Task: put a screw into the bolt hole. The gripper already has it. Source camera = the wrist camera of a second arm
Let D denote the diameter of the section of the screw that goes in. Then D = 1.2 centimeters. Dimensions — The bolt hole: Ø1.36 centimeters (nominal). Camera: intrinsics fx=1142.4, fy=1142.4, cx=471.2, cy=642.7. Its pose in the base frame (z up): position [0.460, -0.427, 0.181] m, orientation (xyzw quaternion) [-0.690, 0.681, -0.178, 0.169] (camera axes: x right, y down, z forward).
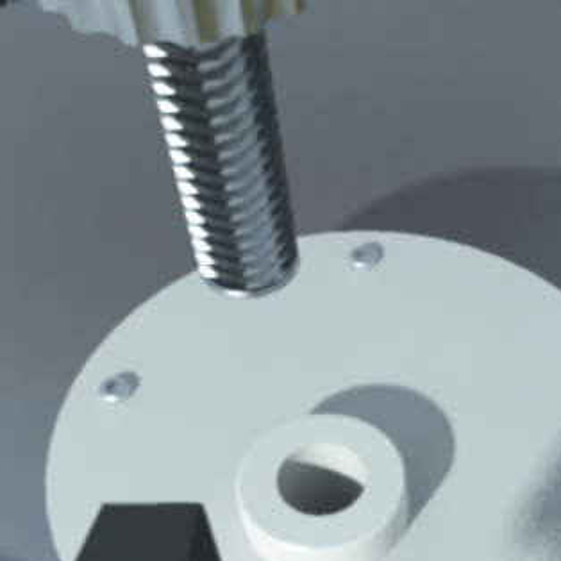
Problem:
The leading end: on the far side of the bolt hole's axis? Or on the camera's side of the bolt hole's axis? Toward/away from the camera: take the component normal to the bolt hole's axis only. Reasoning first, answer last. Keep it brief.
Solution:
Leading end at (249, 264), bolt hole at (321, 478)
Gap along the axis ≈ 43.4 mm
Pushed straight in, it lands at (294, 486)
Its miss has a component of 3.3 px towards the camera
Scale that way ≈ 5.39 px/mm
Offset = 3.3 / 5.39 = 0.6 mm
Answer: Camera's side

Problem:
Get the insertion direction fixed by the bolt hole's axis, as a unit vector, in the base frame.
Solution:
[0.00, 0.00, -1.00]

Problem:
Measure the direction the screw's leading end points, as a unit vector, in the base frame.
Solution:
[0.00, 0.00, -1.00]

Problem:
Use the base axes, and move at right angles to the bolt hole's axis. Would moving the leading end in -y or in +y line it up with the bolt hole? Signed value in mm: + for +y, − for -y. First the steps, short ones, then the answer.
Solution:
Move right ≈ 4.1 mm, along [0.22, -0.97, 0.00]
Move away from the camera ≈ 0.6 mm, along [0.97, 0.22, 0.00]
y: 4.1 × -0.97 + 0.6 × 0.22 = -3.8 mm
Answer: -3.8

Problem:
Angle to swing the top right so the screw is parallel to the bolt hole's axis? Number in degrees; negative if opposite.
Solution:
0

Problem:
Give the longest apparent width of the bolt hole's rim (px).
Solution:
90 px

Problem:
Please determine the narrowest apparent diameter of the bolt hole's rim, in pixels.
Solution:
72 px

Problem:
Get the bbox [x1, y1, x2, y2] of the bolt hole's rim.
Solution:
[276, 443, 366, 515]

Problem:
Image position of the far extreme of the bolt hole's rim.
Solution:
(314, 443)

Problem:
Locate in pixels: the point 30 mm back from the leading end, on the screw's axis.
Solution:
(199, 18)

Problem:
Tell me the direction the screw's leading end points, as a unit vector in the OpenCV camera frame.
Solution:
[-0.02, 0.48, 0.88]

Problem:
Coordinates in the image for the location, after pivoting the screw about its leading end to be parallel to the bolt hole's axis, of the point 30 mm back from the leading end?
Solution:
(199, 18)

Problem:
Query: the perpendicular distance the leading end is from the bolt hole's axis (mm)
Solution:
4.2 mm
